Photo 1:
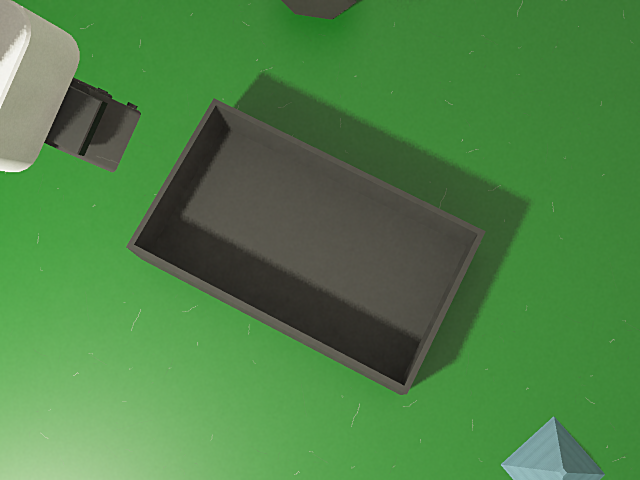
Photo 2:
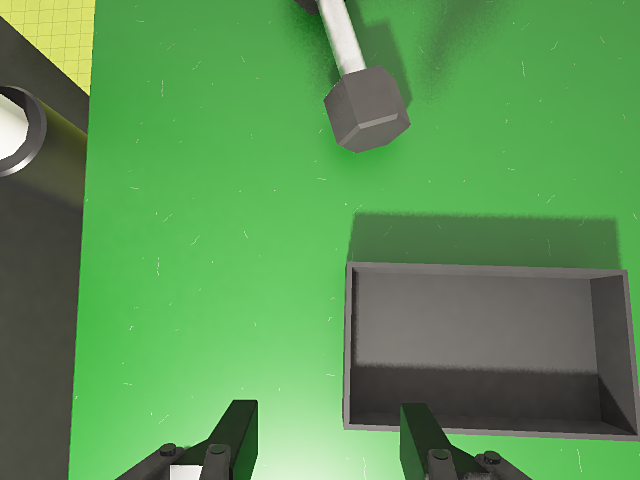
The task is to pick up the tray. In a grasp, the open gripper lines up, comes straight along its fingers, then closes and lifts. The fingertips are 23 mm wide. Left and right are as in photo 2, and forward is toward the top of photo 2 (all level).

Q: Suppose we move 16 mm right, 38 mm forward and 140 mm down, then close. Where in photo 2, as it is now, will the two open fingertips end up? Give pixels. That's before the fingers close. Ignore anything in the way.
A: (313, 320) and (388, 321)

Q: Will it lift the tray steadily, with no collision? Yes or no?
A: No

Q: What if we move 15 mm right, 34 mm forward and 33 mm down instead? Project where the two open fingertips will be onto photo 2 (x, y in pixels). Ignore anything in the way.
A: (301, 335) and (416, 336)

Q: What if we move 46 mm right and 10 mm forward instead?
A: (376, 402) and (519, 405)

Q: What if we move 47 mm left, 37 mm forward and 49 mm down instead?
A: (186, 326) and (291, 328)

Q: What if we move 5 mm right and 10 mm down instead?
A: (273, 421) and (407, 424)
